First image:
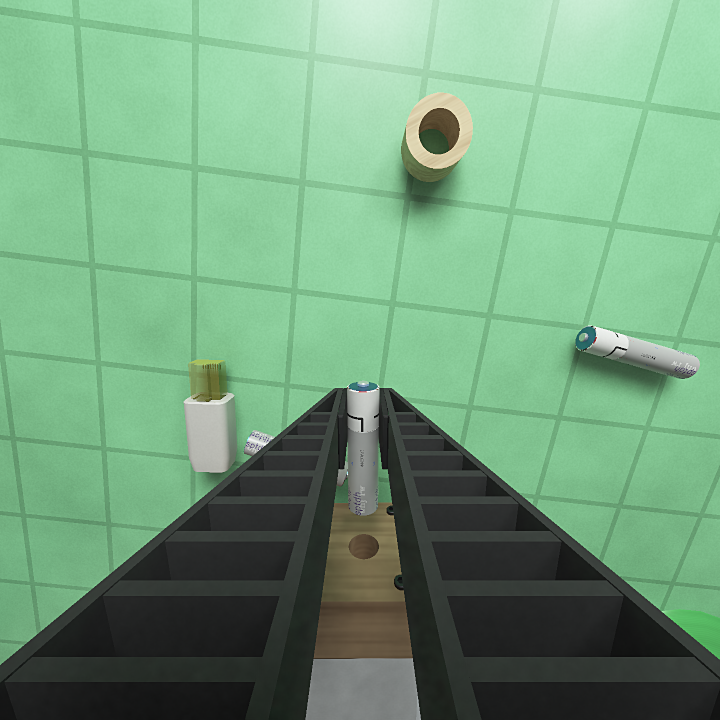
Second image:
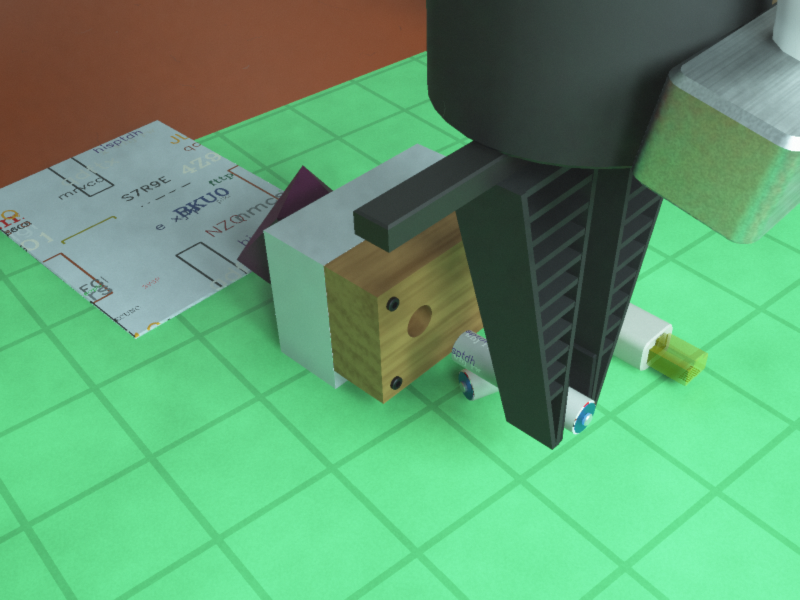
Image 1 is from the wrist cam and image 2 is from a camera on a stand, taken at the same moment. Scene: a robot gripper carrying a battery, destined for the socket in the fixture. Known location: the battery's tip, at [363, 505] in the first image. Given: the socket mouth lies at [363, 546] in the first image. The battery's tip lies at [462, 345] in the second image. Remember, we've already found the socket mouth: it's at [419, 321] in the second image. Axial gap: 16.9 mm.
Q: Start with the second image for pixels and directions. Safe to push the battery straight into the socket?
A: Yes. It's lined up and straight, so push it straight in.
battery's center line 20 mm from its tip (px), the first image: [363, 453]
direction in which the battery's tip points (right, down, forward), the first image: [0.00, 0.98, 0.21]
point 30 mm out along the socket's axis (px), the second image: [496, 366]
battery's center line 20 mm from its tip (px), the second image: [515, 376]
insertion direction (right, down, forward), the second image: [-0.72, -0.42, 0.55]
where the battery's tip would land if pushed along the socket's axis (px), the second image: [420, 320]
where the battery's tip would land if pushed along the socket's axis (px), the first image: [363, 546]
